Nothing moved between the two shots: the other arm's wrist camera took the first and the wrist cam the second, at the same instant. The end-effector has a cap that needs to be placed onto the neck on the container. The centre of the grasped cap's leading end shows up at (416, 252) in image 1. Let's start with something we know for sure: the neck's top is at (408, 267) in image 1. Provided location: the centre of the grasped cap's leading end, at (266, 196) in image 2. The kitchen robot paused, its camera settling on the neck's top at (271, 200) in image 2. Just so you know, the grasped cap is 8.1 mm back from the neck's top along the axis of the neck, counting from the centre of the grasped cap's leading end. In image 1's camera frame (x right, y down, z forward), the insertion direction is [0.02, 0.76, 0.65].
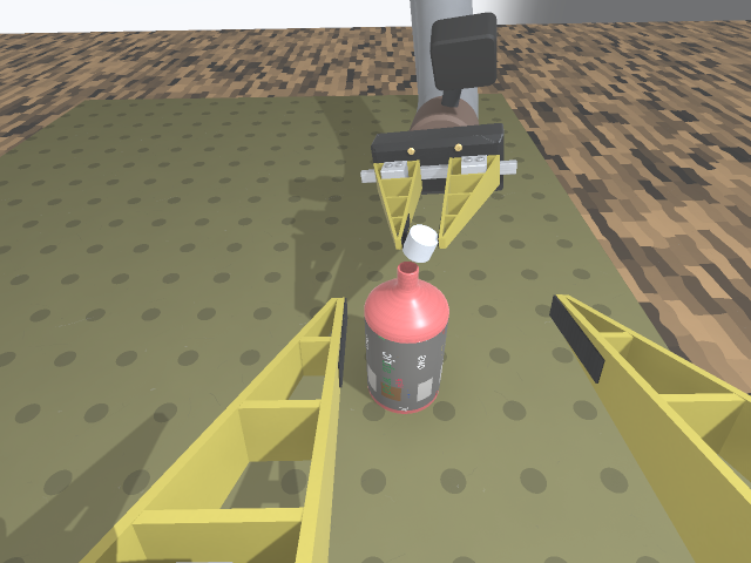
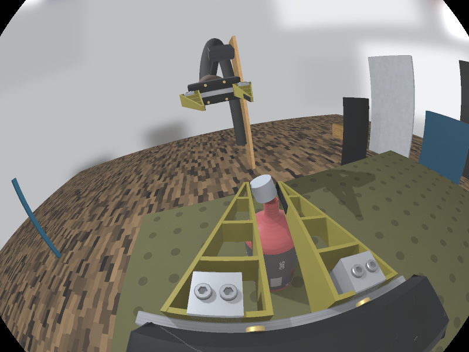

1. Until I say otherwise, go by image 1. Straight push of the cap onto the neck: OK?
Not yet. Tilt the cap's upper end 17° left and 6° to the far side, pivoting on its leading end. Shift the cap 4.4 mm left and 4.7 mm to the near side. Then push it straight on.
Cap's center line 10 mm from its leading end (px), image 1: (422, 240)
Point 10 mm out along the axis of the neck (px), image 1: (408, 254)
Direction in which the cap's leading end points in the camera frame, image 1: [-0.26, 0.65, 0.72]
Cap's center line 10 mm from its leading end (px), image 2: (261, 185)
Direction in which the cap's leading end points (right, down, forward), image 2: [0.44, 0.83, 0.34]
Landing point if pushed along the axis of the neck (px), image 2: (267, 204)
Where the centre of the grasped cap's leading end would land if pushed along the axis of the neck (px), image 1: (415, 263)
